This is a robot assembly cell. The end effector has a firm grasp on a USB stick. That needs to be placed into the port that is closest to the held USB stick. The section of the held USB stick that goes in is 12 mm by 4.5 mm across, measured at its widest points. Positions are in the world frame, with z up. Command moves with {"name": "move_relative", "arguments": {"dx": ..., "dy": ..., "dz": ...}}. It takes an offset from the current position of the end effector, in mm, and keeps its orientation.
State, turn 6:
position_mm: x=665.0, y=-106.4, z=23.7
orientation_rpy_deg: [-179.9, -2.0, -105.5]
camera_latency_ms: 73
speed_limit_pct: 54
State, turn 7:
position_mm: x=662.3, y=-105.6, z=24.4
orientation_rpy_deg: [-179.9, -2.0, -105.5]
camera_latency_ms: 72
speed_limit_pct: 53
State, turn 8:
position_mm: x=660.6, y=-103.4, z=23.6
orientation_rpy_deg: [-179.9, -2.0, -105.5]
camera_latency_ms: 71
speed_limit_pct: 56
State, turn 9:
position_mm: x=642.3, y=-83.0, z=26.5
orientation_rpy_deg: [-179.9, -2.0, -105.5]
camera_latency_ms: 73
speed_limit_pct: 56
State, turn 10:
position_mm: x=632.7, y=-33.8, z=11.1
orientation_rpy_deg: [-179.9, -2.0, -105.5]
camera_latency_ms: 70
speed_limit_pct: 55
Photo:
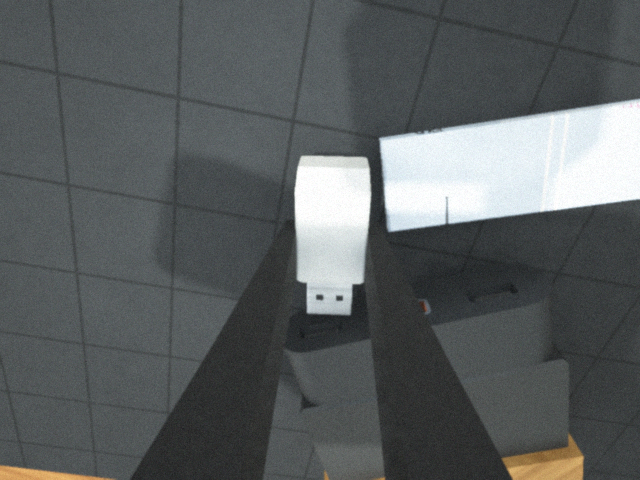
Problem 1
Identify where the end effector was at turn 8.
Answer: x=660.6, y=-103.4, z=23.6
